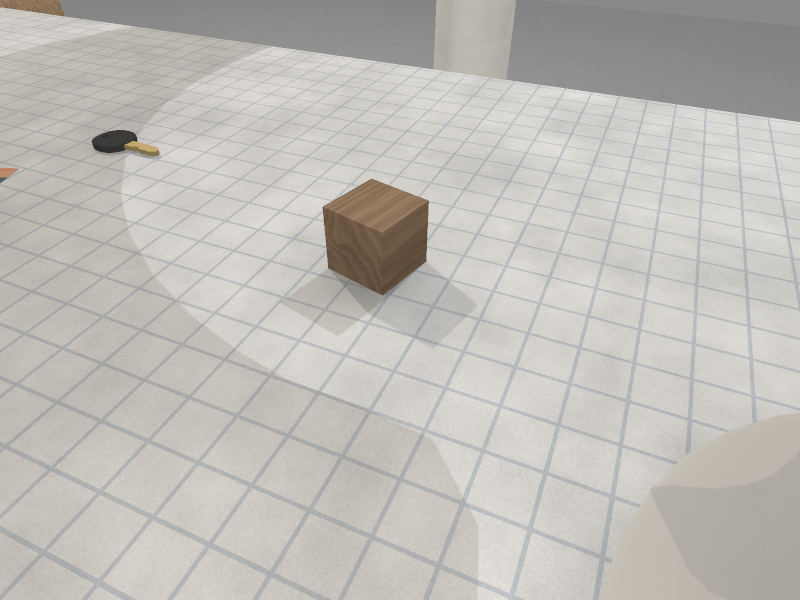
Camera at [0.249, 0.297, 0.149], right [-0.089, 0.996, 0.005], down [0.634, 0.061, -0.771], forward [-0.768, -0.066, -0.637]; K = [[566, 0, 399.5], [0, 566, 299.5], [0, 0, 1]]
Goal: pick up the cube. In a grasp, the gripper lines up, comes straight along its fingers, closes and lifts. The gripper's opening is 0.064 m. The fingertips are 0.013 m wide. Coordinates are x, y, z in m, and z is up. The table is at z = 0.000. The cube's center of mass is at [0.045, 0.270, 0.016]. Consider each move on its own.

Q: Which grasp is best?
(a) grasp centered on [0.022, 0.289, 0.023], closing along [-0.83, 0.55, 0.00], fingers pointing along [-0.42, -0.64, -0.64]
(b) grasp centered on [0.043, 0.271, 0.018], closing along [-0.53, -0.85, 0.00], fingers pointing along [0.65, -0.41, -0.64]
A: (b)

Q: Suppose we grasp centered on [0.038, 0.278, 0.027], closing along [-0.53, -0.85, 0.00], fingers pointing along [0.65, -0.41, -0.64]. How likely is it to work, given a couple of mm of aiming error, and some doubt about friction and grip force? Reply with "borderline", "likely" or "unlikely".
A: likely

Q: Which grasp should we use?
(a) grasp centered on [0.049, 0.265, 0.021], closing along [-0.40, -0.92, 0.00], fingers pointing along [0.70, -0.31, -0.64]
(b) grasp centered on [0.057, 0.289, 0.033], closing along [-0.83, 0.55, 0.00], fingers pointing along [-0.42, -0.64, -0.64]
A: (a)

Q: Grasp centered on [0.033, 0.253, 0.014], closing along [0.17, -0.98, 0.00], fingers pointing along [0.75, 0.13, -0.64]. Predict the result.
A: It slips out as the fingers close.

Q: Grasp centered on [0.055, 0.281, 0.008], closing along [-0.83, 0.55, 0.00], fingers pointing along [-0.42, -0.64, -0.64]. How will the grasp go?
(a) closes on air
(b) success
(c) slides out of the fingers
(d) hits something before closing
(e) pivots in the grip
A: b

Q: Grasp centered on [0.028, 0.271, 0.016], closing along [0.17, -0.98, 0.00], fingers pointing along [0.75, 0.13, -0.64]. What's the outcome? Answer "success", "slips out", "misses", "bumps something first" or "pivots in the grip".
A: slips out

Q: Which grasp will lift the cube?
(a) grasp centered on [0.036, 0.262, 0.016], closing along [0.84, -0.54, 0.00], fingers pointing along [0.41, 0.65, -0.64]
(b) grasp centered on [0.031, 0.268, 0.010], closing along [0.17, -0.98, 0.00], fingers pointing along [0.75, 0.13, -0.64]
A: (a)

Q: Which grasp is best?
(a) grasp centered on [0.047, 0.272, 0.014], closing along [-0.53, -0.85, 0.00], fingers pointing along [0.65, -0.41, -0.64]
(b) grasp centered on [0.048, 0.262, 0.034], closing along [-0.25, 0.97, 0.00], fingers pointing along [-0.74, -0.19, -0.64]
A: (a)
